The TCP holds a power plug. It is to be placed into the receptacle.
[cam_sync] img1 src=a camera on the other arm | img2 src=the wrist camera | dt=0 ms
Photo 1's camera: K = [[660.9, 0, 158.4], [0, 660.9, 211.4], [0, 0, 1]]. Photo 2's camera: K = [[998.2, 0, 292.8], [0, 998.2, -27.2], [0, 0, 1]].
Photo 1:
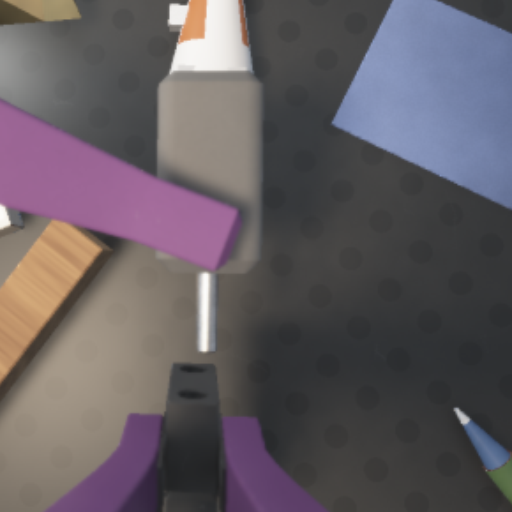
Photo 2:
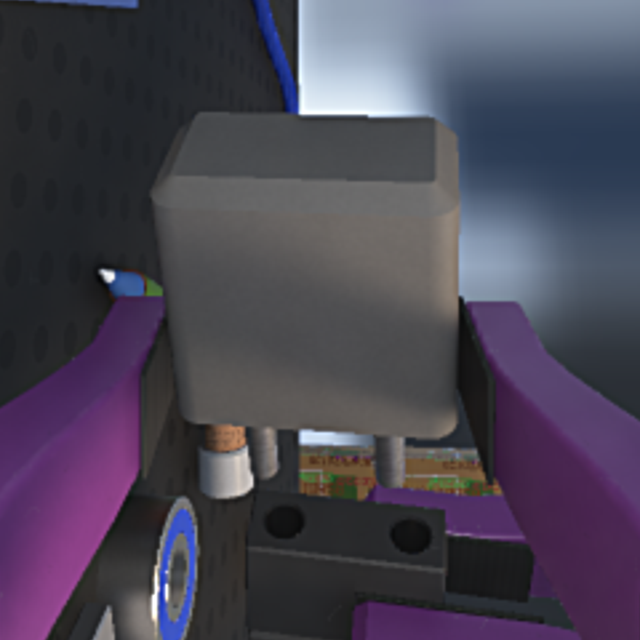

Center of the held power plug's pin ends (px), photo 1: (205, 343)
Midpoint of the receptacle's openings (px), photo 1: (193, 380)
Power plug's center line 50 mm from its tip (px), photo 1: (209, 120)
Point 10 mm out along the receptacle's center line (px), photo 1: (194, 335)
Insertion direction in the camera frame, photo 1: [-0.01, 1.00, 0.03]
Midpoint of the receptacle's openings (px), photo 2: (346, 527)
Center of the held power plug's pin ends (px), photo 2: (326, 474)
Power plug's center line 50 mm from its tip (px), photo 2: (310, 193)
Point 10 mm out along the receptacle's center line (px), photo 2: (348, 478)
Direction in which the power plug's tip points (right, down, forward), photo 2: [0.06, 0.93, 0.38]
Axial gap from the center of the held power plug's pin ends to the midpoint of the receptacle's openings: 7.4 mm
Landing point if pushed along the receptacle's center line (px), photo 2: (326, 509)
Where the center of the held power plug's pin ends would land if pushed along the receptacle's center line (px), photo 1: (205, 376)
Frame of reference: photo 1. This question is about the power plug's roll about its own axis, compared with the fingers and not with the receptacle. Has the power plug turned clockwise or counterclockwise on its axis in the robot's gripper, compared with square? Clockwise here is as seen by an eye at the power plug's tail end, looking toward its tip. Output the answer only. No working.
Clockwise
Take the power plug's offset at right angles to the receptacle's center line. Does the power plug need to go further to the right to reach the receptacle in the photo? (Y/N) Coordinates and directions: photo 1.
N
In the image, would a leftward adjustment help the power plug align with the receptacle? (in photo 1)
Yes
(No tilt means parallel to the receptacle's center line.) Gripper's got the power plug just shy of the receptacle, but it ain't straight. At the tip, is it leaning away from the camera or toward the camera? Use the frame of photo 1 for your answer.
Toward
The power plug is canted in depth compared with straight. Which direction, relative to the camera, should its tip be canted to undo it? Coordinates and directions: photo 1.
Away from the camera
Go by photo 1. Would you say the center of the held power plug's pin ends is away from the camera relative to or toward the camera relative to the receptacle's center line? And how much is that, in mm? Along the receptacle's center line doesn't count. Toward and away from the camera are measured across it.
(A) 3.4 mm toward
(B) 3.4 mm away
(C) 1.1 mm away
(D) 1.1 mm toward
B
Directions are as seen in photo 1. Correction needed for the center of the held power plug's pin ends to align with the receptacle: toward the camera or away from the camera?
Toward
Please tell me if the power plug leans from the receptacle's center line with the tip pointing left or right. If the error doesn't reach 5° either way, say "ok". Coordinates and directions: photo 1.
ok
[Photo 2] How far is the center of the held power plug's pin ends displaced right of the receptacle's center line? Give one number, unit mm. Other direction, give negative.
-3.2
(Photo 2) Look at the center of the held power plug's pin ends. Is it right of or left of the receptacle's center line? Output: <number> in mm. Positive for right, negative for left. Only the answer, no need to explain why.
-3.2
